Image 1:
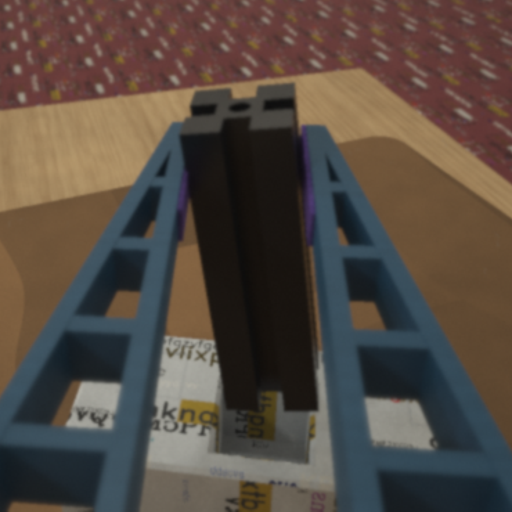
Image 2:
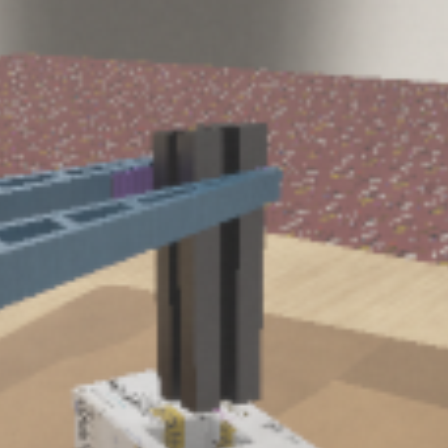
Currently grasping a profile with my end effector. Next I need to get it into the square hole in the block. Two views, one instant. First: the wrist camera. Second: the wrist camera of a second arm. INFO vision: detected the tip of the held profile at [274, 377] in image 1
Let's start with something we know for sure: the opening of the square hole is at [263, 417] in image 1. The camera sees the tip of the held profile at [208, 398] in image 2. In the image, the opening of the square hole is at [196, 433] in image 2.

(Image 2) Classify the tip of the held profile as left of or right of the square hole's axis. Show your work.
Bottom at [208, 398], square hole at [196, 433]
Gap along the axis ≈ 11.1 mm
Pushed straight in, it lands at [205, 434]
Its miss has a component of 9.5 px right
Scale that way ≈ 3.6 px/mm
Offset = 9.5 / 3.6 = 2.6 mm
Answer: Right

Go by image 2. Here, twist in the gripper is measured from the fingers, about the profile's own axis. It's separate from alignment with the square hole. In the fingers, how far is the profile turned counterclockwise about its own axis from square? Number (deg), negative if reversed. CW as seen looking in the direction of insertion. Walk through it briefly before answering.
Across its bottom, its midline runs from [176, 405] to [239, 391]
Square in the fingers, that would run from [178, 406] to [238, 390]
So it's rolled about 4° clockwise
Answer: -4

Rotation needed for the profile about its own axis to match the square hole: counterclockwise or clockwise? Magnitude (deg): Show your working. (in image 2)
Across its bottom, its midline runs from [176, 405] to [239, 391]
Matched to the square hole, that would run from [176, 405] to [239, 391]
So it's rolled about 0°
Answer: 0°

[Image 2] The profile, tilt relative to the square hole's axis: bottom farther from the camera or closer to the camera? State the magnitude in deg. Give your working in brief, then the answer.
If it were straight, the profile would be seen about 65° from end-on
It's seen about 72° from end-on
Its rear end leans 72 - 65 = 7° farther from the camera, so its bottom points closer to the camera
Answer: Closer, 7°

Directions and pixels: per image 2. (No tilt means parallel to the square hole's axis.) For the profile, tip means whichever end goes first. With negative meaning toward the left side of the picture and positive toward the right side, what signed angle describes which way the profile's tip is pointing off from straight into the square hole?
+4°
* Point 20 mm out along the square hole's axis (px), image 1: [267, 353]
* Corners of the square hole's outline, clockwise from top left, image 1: [222, 379], [310, 388], [310, 461], [212, 449]
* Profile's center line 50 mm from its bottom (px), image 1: [250, 188]
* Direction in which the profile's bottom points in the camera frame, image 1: [0.16, 0.88, 0.45]
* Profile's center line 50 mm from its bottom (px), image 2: [208, 205]
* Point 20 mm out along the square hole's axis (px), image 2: [200, 366]
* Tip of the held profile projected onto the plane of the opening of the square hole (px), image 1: [272, 412]

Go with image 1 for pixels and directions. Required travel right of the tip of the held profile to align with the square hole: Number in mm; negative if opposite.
-1.9
